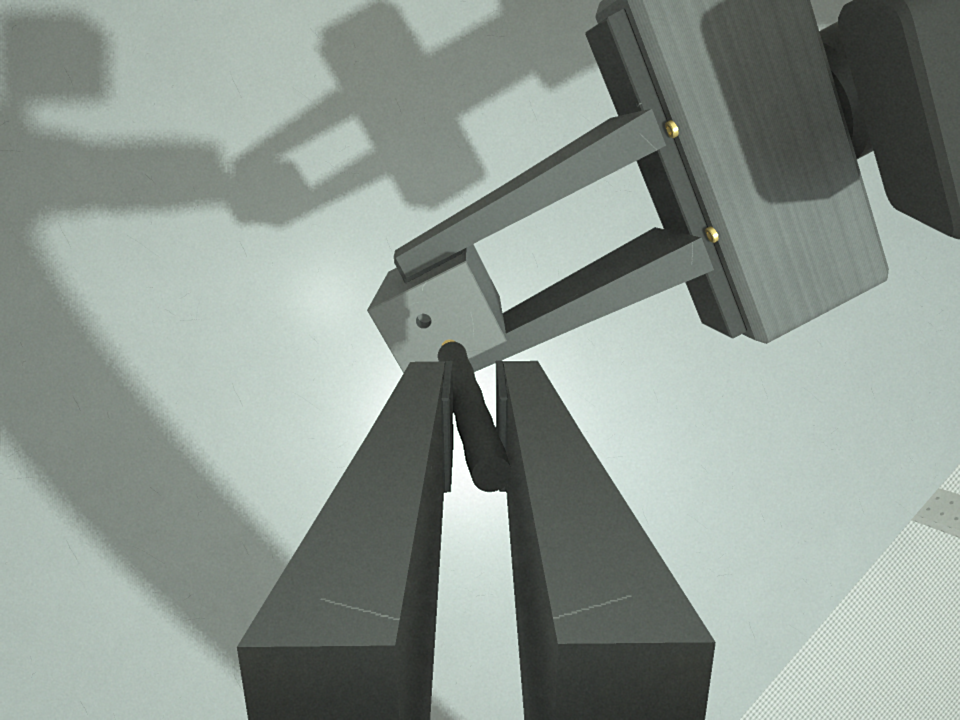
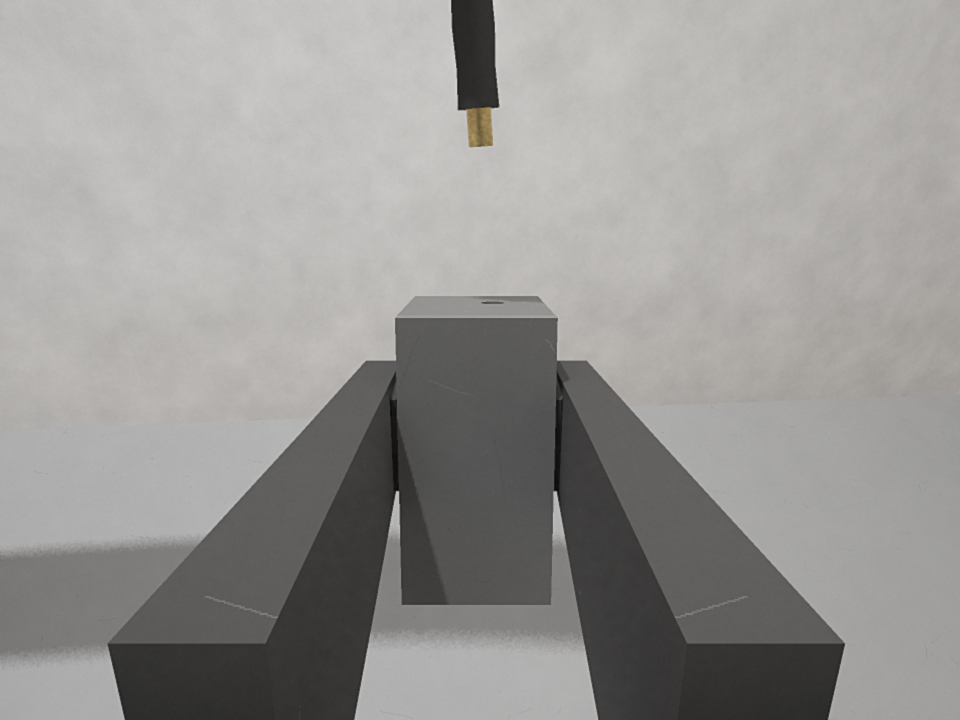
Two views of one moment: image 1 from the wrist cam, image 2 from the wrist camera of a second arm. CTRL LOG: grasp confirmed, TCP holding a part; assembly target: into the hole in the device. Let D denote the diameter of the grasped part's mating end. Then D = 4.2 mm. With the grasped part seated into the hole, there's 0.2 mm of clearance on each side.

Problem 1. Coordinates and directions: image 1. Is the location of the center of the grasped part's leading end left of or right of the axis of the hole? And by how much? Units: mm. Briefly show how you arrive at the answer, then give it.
Tip at [449, 347], hole at [423, 321]
Gap along the axis ≈ 27.4 mm
Pushed straight in, it lands at [452, 315]
Its miss has a component of 27.6 px right
Scale that way ≈ 3.52 px/mm
Offset = 27.6 / 3.52 = 7.8 mm
Answer: right, 7.8 mm
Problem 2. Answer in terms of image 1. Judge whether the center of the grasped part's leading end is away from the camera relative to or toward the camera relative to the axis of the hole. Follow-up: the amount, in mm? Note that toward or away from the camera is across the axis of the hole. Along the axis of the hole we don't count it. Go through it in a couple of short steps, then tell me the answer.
Image 1: tip at [449, 347], hole at [423, 321]
Image 2: tip at [481, 146], hole at [492, 302]
Let g be the gap along the axis, d the offset away from image 1's camera, and s the offset to the right in image 1
s ≈ 7.9 mm
In image 1 it looks 4.7 mm out along the axis: 0.3 g + 0.95 d - 0.07 s = 4.7
In image 2 it looks 26.3 mm out along the axis: 0.99 g + 0.06 d - 0.09 s = 26.3
Solving: g = 27.5 mm, d = -3.1 mm
Answer: toward, 3.1 mm
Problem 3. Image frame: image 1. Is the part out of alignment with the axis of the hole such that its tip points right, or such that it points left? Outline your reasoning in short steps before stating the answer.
Tip at [449, 347]
50 mm back along its center line: [480, 441]
If it were straight, that would be at [440, 441]
The difference has a component of 40.1 px right
At about 5.75 px/mm, that's 40.1 / 5.75 = 7.0 mm
Its back end leans asin(7.0 / 50) = 8° that way, so its tip points left
Answer: left
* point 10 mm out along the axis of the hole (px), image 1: [421, 331]
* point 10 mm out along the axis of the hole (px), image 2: [492, 249]
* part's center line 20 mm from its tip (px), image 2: [472, 15]
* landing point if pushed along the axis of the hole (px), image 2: [480, 307]
